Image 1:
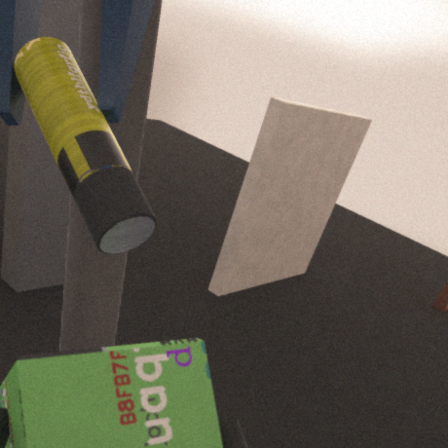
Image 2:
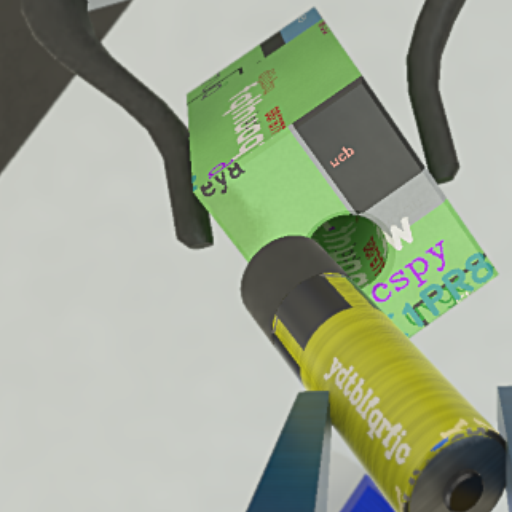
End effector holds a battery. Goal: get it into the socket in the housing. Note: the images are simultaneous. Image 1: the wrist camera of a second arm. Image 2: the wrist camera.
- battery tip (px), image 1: (127, 236)
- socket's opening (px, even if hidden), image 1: (96, 365)
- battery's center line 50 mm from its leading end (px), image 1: (43, 63)
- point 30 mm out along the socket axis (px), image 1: (78, 241)
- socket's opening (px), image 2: (348, 256)
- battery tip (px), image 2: (283, 277)
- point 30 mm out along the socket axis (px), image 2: (381, 340)
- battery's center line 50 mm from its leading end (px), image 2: (460, 487)
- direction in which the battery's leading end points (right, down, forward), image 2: [-0.47, -0.25, 0.85]
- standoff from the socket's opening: 25 mm
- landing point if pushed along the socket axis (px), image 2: (268, 213)
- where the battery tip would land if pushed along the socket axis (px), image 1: (146, 350)
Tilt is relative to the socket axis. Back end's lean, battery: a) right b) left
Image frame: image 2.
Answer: a
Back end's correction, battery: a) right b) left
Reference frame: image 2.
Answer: b
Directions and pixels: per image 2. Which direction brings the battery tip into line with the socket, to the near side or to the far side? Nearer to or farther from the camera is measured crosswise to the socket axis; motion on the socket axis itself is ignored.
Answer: far side
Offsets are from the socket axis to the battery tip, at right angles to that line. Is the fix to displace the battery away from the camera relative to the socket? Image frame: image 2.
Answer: Yes
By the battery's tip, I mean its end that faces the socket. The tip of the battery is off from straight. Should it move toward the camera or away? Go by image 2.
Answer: away
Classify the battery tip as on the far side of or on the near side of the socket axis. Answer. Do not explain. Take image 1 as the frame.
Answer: near side
